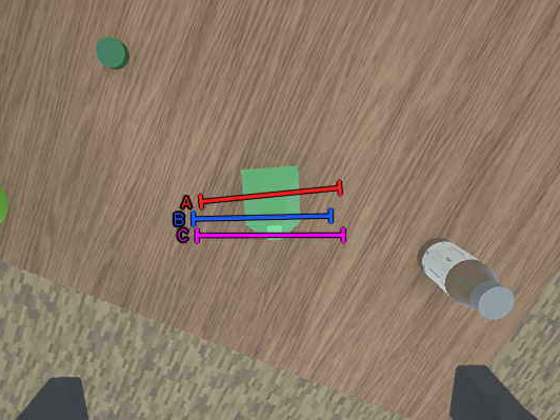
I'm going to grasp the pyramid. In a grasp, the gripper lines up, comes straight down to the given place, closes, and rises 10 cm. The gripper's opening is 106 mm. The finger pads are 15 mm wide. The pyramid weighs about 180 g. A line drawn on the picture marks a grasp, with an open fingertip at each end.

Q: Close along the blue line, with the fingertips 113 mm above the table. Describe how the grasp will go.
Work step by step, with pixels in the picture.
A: Open fingertips: [193, 219] and [330, 215]
Way in: clear.
The fingers overlap it by 28 mm from their tips.
Width at the pads: 20 mm
Once gripped, the pads press on it about 10° from head-on.
Weight: about 180 g
Center of mass: [272, 204], 5 mm horizontally from the middle of where it's gripped
The pads can hold that.
Answer: It's held firmly, and lifts cleanly.
